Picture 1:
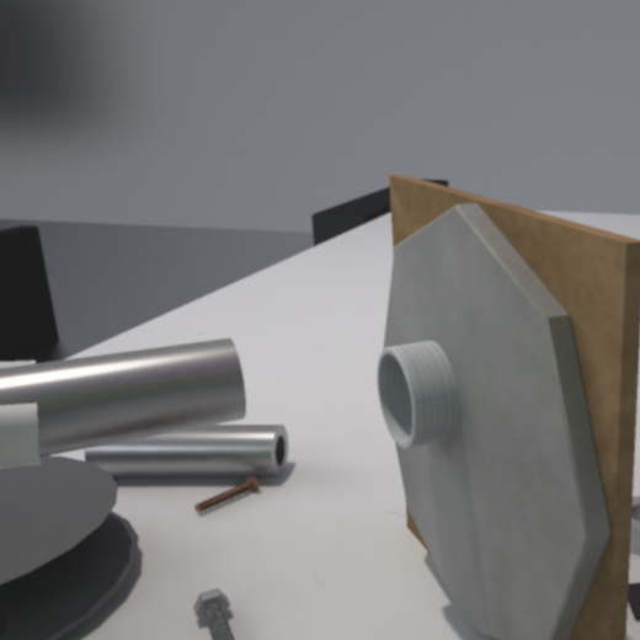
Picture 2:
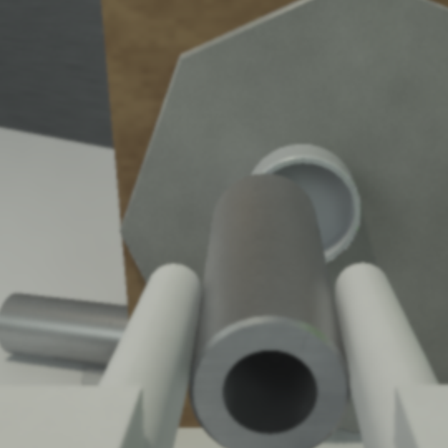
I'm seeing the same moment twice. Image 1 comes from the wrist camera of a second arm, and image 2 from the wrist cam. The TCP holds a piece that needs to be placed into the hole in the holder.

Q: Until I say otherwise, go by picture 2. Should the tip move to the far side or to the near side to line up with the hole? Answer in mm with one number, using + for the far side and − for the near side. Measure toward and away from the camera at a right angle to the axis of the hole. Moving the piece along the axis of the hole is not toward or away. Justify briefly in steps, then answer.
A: Picture 2: tip at (264, 224), hole at (302, 213)
Picture 1: tip at (235, 378), hole at (394, 398)
Let g be the gap along the axis, d the offset away from picture 2's camera, and s the offset to the right in picture 2
s ≈ -9.7 mm
In picture 2 it looks 1.2 mm out along the axis: 0.3 g + 0.95 d + 0.06 s = 1.2
In picture 1 it looks 42.8 mm out along the axis: 0.95 g + 0.1 d - 0.3 s = 42.8
Solving: g = 43.2 mm, d = -11.8 mm
So: 11.8
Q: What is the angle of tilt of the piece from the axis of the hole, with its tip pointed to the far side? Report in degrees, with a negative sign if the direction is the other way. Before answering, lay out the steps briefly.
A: If it were straight, the piece would be seen about 18° from end-on
It's seen about 18° from end-on
Its tail end leans 18 - 18 = 0°
So: 0
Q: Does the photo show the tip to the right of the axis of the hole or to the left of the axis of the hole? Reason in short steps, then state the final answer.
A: Tip at (264, 224), hole at (302, 213)
Gap along the axis ≈ 43.4 mm
Pushed straight in, it lands at (264, 174)
Its miss has a component of 35.4 px left
Scale that way ≈ 3.66 px/mm
Offset = 35.4 / 3.66 = 9.7 mm
So: Left
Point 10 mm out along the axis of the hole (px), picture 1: (363, 404)
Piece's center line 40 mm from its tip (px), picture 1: (73, 404)
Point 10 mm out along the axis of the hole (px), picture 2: (304, 225)
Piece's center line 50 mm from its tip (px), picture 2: (267, 310)
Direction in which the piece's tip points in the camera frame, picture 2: [0.00, -0.36, 0.93]
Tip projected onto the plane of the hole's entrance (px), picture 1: (381, 354)
